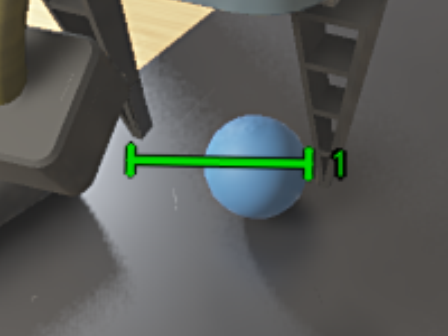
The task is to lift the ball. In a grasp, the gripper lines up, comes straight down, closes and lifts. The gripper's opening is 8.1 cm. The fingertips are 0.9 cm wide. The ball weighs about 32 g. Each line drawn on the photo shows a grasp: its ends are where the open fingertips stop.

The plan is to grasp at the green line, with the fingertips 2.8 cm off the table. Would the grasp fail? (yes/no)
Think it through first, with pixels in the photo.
Open fingertips: (130, 160) and (308, 163)
Way in: clear.
The fingers overlap it by 1.9 cm from their tips.
Width at the pads: 4.5 cm
Once gripped, the pads press on it about 10° from head-on.
Weight: about 32 g
Center of mass: (256, 167), 0.2 cm horizontally from the middle of where it's gripped
The pads can hold that.
Answer: no
